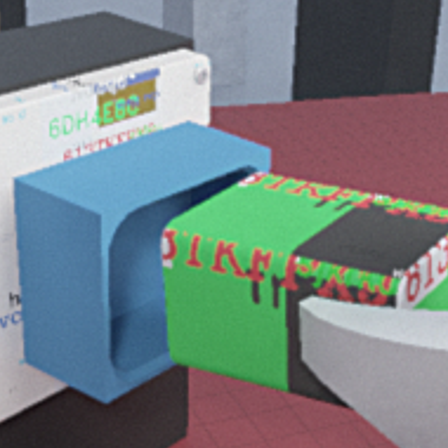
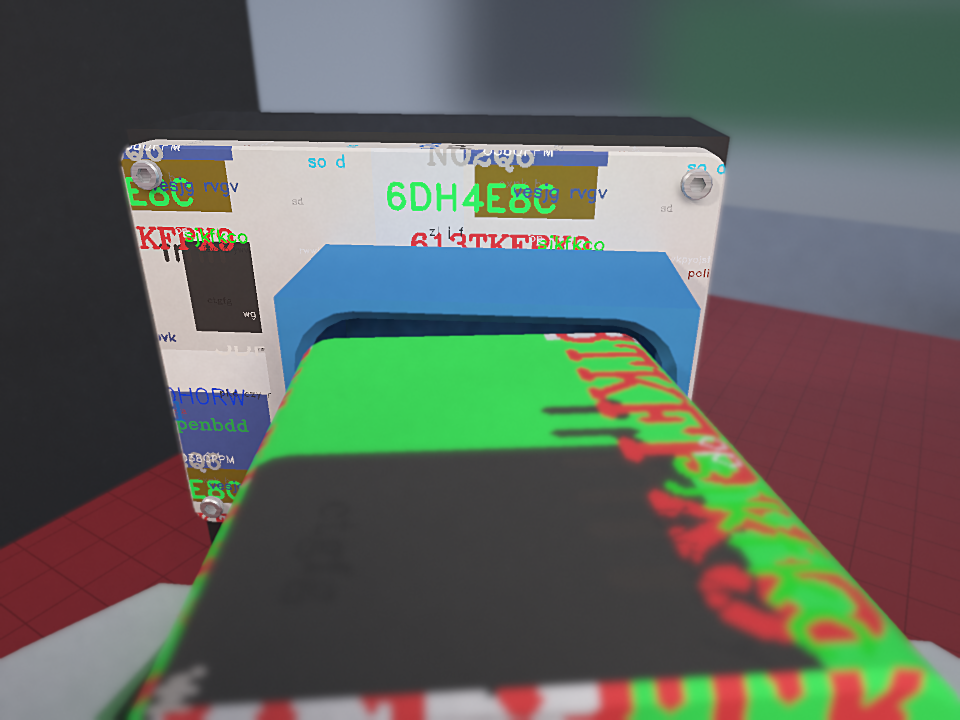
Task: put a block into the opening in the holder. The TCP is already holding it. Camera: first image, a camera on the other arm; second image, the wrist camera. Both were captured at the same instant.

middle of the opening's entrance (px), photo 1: (191, 271)
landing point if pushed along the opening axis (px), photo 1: (190, 253)
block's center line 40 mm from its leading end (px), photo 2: (502, 639)
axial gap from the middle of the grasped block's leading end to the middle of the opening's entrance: 10.1 mm
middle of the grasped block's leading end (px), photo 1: (218, 264)
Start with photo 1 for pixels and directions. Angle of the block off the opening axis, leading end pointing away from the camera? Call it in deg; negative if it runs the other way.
-4
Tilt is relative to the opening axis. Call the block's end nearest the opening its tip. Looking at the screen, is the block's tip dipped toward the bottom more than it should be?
Yes
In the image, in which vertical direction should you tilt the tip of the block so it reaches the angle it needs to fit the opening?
Up
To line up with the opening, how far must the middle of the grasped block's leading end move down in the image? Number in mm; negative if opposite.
4.7
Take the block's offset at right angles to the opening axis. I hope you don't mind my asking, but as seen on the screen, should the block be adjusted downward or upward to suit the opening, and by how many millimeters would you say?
Downward, 4.7 mm
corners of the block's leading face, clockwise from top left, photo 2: (302, 342), (643, 335), (623, 555), (323, 568)
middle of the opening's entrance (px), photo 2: (482, 454)
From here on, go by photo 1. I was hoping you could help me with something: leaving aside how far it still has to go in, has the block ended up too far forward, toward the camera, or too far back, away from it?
forward
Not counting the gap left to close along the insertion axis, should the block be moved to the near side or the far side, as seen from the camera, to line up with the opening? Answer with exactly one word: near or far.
far
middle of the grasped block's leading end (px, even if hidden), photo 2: (475, 457)
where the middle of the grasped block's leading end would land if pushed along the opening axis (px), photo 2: (479, 425)
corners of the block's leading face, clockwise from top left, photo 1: (159, 228), (262, 170), (266, 294), (169, 365)
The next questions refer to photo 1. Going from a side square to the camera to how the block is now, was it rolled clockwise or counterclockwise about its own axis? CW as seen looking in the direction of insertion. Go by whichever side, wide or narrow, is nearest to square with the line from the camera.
counterclockwise
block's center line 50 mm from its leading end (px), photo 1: (380, 301)
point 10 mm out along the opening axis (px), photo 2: (478, 487)
